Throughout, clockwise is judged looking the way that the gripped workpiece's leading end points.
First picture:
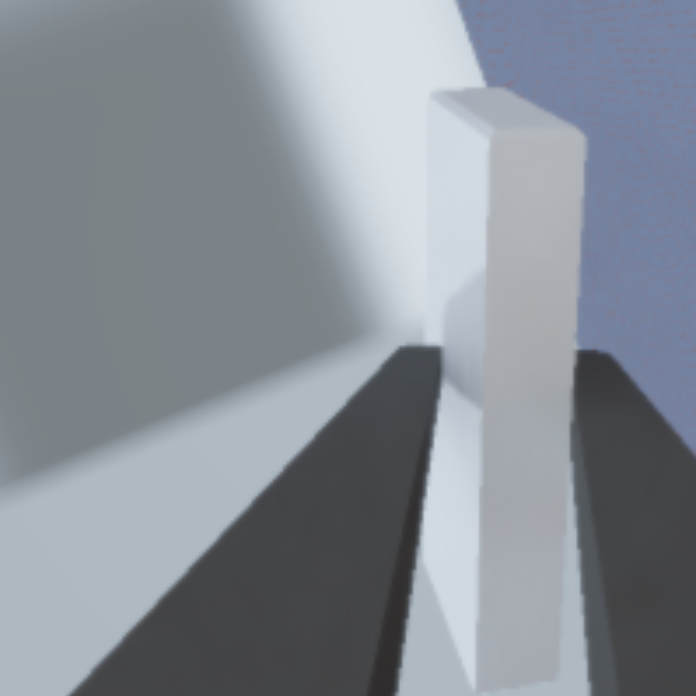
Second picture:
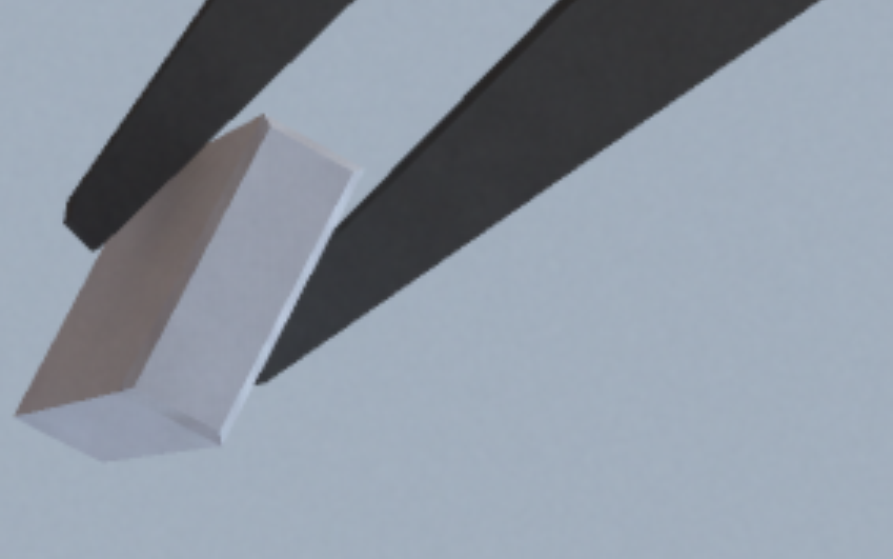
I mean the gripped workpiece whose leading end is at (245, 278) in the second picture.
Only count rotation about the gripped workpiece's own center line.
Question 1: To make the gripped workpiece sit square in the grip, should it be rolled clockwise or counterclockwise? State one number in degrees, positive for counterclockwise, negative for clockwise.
17
